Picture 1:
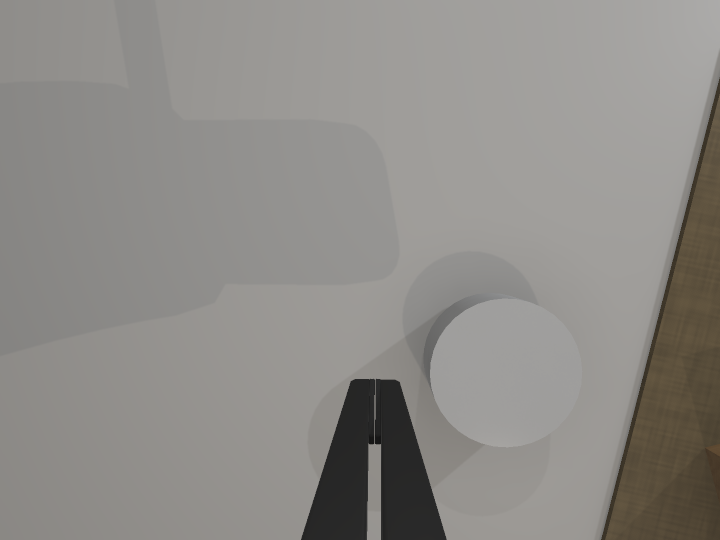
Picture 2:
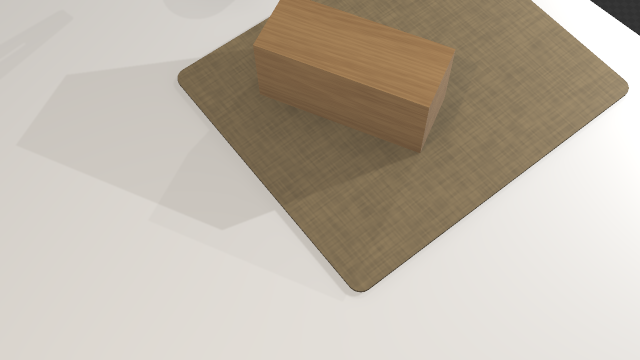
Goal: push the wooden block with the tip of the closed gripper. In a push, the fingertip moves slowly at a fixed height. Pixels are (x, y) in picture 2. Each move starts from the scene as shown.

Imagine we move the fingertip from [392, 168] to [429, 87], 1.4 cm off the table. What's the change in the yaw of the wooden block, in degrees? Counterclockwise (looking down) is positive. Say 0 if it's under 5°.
28

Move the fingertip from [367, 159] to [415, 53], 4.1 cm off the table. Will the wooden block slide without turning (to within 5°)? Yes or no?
No

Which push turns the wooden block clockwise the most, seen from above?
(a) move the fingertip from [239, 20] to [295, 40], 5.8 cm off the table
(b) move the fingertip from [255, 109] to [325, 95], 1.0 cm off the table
(b)
